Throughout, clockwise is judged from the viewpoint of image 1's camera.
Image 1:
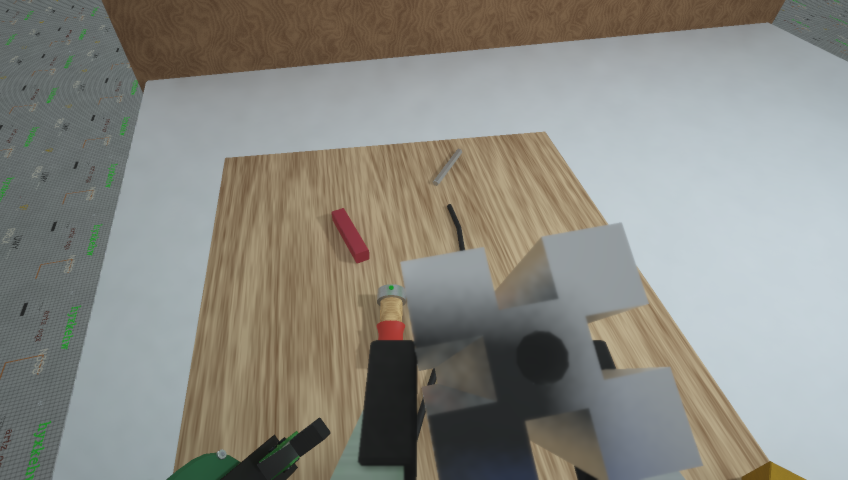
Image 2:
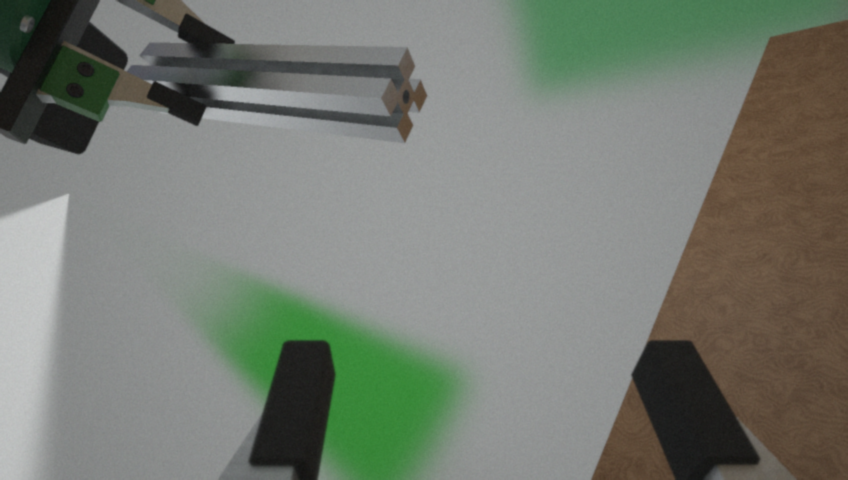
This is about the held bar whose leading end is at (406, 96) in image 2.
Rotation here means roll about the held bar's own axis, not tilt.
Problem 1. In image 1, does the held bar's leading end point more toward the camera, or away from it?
away
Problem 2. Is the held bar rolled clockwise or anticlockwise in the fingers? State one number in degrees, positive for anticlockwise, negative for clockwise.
11
